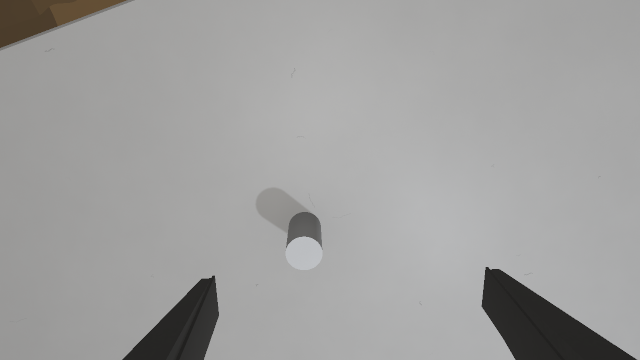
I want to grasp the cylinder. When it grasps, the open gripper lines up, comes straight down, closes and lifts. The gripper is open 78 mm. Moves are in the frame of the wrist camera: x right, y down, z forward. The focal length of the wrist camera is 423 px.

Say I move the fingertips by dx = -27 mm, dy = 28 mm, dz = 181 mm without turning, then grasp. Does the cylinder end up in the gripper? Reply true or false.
false

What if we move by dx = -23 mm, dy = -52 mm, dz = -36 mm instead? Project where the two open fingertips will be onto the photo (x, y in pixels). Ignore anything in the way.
(66, 93) and (440, 84)

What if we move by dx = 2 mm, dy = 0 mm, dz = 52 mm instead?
(253, 261) and (441, 255)
